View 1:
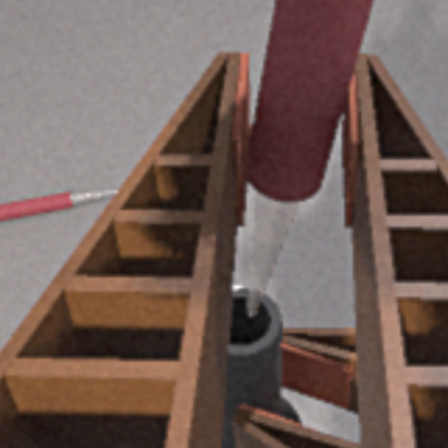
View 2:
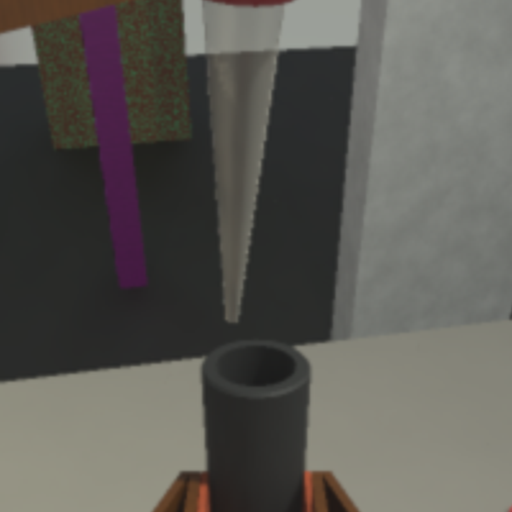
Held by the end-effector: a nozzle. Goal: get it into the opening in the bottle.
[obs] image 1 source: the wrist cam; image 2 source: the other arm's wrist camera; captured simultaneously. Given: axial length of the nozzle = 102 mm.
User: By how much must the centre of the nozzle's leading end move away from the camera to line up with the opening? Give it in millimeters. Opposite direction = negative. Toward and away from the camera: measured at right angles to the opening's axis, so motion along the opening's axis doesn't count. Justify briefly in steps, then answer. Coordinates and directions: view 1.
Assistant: View 1: leading end at (251, 312), opening at (241, 320)
View 2: leading end at (231, 319), opening at (255, 365)
Let g be the gap along the axis, d the offset away from view 1's camera, and s the offset to the right in view 1
s ≈ 1.9 mm
In view 1 it looks 1.3 mm out along the axis: 0.56 g + 0.83 d - 0.01 s = 1.3
In view 2 it looks 5.7 mm out along the axis: 0.87 g + 0.22 d - 0.45 s = 5.7
Solving: g = 8.6 mm, d = -4.2 mm
So: 4.2
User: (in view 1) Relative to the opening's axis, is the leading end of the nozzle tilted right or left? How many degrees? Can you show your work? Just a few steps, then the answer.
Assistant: Leading end at (251, 312)
50 mm back along its center line: (300, 102)
If it were straight, that would be at (242, 98)
The difference has a component of 57.3 px right
At about 7.23 px/mm, that's 57.3 / 7.23 = 7.9 mm
Its rear end leans asin(7.9 / 50) = 9° that way, so its leading end points left
So: left, 9°
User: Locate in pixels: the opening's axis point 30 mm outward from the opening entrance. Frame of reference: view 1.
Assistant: (236, 215)
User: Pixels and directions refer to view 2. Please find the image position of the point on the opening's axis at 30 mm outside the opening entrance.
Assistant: (255, 126)
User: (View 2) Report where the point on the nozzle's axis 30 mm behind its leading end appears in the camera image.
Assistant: (241, 51)
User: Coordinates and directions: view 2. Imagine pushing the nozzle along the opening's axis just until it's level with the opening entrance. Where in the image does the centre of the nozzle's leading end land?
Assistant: (233, 378)
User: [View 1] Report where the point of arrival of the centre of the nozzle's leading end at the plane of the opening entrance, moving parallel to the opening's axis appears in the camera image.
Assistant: (252, 339)
